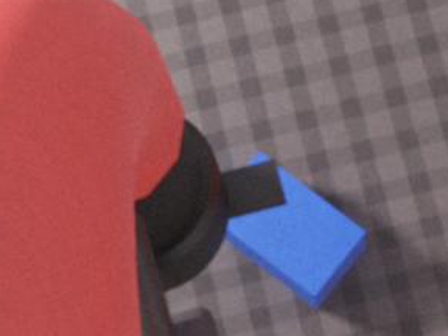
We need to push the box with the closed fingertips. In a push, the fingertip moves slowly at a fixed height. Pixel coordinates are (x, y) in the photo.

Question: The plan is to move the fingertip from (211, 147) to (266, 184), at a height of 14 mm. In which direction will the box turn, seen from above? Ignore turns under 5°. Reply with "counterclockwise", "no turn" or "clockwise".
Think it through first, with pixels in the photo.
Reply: In the photo, it goes mostly right.
The center of mass is at (288, 231).
The push's line passes above the center of mass.
Pushing right, above the center of mass, turns it clockwise.
Answer: clockwise
